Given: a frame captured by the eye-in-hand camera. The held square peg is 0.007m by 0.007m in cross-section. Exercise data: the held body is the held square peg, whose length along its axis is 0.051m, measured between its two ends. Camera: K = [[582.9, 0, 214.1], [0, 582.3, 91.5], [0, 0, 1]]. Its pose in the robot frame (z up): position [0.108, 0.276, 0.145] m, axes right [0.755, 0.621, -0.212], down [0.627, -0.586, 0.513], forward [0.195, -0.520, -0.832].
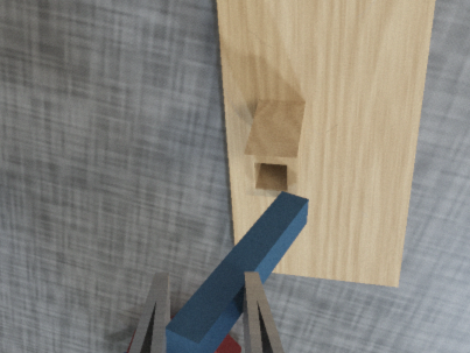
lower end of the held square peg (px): (294,207)
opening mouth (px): (270,177)
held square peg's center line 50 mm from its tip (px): (185,345)
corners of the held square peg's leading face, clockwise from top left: (282,190), (309,199), (306,223), (280,214)
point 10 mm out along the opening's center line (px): (265,204)
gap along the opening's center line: 4.2 mm
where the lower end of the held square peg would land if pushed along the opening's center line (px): (296,195)
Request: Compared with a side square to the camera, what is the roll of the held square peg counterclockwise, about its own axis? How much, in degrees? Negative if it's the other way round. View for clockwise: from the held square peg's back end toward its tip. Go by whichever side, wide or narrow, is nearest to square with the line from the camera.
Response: 27
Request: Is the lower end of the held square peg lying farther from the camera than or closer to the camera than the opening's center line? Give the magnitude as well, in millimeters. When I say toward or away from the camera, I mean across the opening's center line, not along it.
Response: farther, 4.4 mm
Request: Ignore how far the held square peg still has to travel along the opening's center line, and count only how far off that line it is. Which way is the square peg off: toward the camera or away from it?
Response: Away from the camera, 4.4 mm.
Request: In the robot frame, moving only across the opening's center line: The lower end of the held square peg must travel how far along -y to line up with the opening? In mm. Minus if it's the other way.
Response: 0.5
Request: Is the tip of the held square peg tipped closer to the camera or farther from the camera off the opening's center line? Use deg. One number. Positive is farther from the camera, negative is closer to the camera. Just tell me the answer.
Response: 7
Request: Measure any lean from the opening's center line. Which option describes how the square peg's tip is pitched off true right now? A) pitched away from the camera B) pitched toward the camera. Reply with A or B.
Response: A
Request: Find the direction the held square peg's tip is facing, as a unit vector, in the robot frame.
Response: [0.32, 0.08, -0.94]
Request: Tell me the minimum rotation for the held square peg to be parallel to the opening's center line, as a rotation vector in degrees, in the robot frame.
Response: [-5, 19, 0]
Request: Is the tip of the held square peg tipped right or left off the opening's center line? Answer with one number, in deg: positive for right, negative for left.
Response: 18
